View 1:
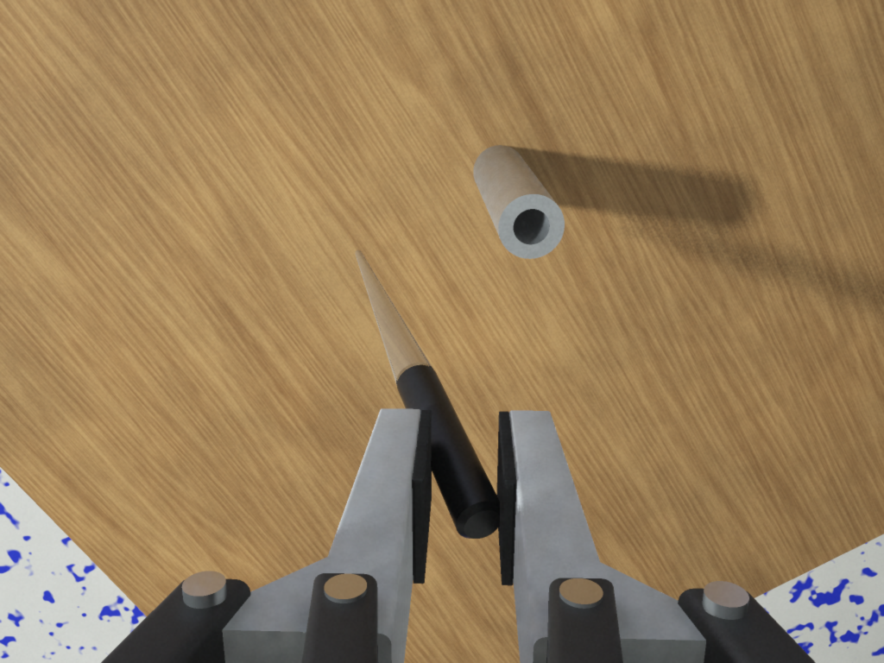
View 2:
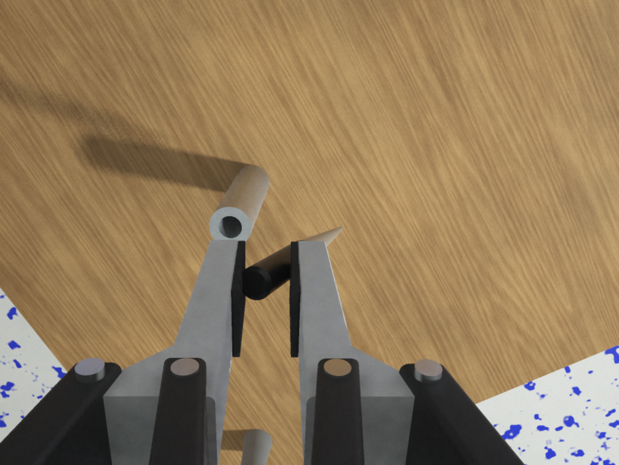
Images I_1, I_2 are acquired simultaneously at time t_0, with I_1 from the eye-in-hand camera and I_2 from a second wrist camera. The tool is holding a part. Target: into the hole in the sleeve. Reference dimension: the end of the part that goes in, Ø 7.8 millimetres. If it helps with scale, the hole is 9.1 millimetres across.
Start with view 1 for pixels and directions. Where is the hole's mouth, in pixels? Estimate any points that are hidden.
(531, 226)

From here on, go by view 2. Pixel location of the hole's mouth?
(230, 227)

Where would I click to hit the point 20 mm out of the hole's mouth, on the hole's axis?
(220, 246)

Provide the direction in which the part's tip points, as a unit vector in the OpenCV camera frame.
[0.27, -0.15, 0.95]

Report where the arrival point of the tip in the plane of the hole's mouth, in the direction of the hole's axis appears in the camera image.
(341, 222)

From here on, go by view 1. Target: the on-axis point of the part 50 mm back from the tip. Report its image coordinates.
(412, 372)

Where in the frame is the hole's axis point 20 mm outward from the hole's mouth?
(545, 250)

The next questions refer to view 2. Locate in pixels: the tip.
(341, 228)

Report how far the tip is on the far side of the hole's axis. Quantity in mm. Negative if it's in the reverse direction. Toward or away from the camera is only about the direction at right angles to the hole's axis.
-13

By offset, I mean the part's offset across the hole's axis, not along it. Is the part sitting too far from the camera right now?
No

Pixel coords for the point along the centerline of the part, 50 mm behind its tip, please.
(304, 252)

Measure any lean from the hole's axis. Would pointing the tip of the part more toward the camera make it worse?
No

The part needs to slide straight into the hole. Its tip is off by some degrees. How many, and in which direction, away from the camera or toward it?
8 degrees, away from the camera.

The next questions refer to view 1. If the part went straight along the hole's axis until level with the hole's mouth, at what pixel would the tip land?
(359, 245)

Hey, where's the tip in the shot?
(358, 252)

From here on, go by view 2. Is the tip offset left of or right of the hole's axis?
Right

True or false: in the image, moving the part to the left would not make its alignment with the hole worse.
True

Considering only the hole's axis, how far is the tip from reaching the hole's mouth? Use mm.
6 mm

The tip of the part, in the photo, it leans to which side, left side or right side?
right

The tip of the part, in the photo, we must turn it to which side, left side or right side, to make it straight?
left

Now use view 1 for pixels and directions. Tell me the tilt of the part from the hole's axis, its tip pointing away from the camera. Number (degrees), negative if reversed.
-14

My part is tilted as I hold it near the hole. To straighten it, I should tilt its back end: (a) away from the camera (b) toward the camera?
b
